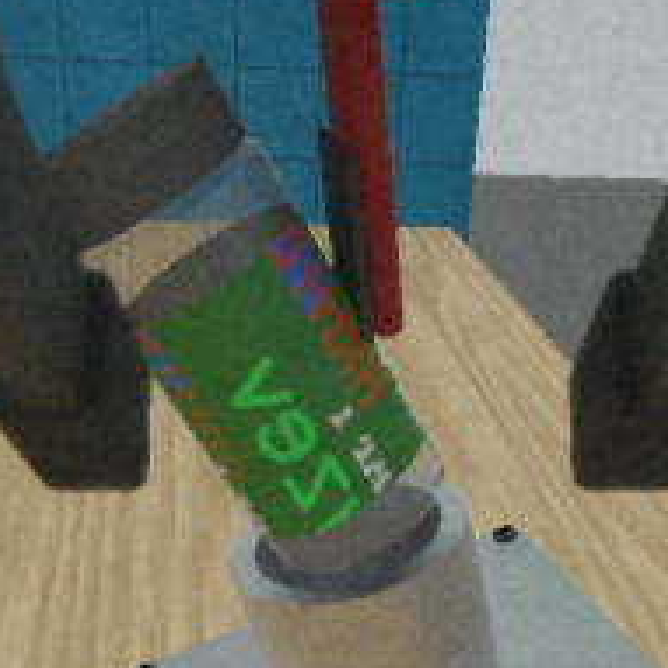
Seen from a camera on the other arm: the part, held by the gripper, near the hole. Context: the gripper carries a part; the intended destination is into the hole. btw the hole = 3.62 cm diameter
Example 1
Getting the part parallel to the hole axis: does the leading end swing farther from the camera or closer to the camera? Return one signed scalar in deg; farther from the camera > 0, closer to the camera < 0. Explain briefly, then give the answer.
If it were straight, the part would be seen about 61° from end-on
It's seen about 65° from end-on
Its rear end leans 65 - 61 = 4° farther from the camera, so its leading end points closer to the camera
So: 4
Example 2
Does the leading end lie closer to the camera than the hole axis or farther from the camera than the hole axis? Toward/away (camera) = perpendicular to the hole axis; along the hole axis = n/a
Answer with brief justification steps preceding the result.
Leading end at (365, 517), hole at (347, 532)
Gap along the axis ≈ 5.3 mm
Pushed straight in, it lands at (372, 542)
Its miss has a component of 15.9 px closer to the camera
Scale that way ≈ 2.7 px/mm
Offset = 15.9 / 2.7 = 5.9 mm
So: closer
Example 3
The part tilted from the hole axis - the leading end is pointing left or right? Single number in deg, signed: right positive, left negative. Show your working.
Leading end at (365, 517)
50 mm back along its center line: (211, 275)
If it were straight, that would be at (293, 244)
The difference has a component of 87.3 px left
At about 6.35 px/mm, that's 87.3 / 6.35 = 13.7 mm
Its rear end leans asin(13.7 / 50) = 16° that way, so its leading end points right
So: 16
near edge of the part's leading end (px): (375, 555)
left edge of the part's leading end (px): (295, 558)
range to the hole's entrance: 22.8 cm
